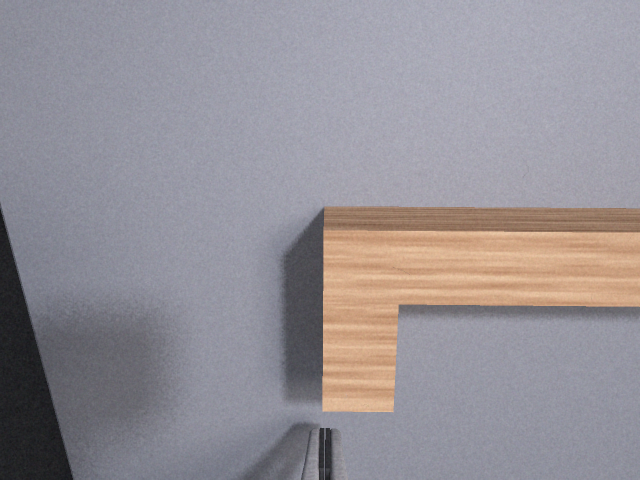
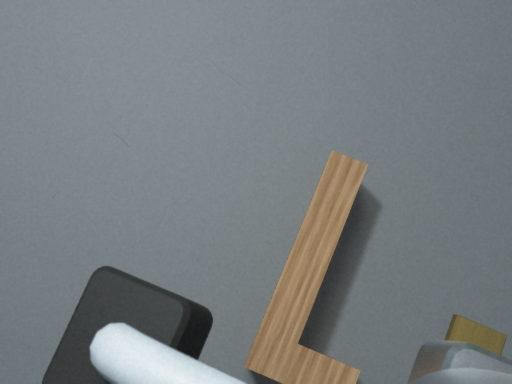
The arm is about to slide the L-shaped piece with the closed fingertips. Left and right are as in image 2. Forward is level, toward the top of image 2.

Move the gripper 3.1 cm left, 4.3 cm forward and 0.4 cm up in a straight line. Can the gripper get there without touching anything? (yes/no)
no
